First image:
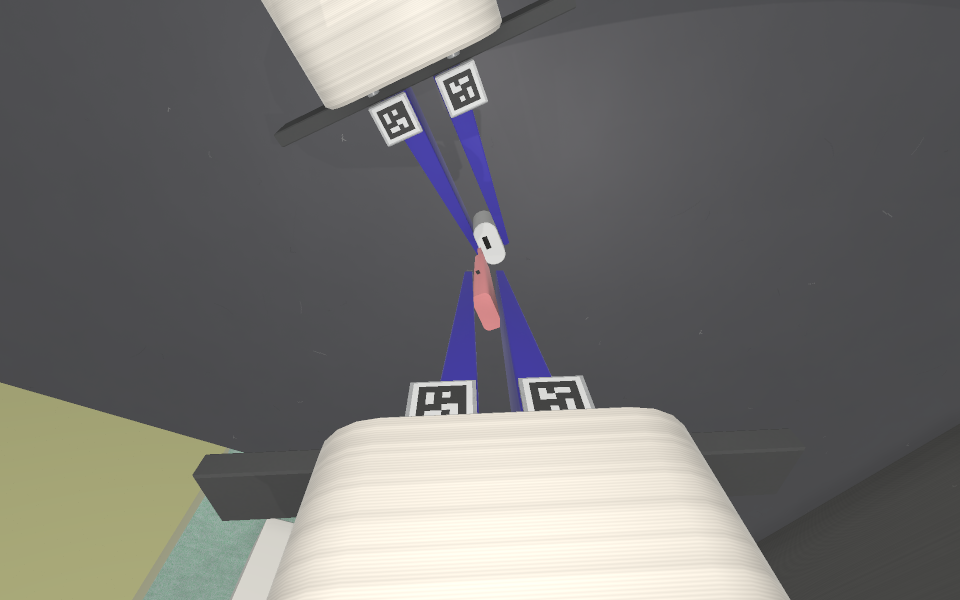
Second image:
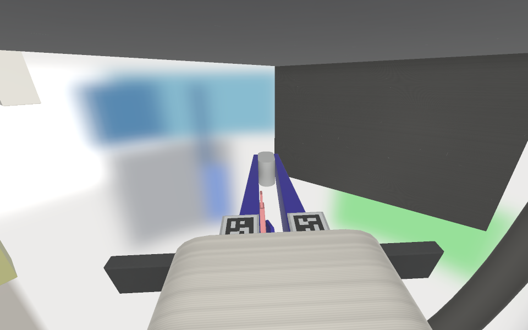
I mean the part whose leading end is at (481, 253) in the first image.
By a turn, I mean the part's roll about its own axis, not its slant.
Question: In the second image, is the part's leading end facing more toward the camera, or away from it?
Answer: toward
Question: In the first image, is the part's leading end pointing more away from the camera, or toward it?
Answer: away
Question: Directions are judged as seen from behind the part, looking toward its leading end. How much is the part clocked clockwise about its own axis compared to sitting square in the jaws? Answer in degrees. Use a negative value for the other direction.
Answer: -20.1
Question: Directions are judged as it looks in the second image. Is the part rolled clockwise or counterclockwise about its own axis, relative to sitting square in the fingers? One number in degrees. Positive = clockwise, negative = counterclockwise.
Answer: 20.1
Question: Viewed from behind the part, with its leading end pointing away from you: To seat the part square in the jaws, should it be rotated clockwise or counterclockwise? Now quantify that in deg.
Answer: clockwise, 20.1 deg
